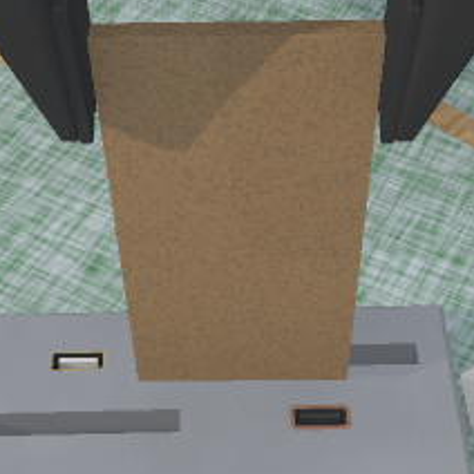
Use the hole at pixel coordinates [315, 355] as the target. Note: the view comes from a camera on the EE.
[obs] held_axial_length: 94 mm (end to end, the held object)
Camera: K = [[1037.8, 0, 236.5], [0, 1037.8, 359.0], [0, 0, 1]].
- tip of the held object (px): (242, 373)
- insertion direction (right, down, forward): [0.00, 0.59, 0.81]
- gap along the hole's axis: 7.8 mm
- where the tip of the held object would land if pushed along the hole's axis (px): (242, 391)

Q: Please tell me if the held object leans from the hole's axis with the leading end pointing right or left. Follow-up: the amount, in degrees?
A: right, 1 degree

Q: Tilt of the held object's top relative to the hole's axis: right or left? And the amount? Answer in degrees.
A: left, 1 degree

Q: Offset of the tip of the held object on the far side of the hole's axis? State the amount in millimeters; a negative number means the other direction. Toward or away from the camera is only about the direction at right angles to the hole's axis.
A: -12.1

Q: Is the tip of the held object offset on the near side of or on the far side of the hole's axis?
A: near side

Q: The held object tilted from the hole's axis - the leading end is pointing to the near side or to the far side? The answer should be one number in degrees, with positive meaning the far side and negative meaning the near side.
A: -2
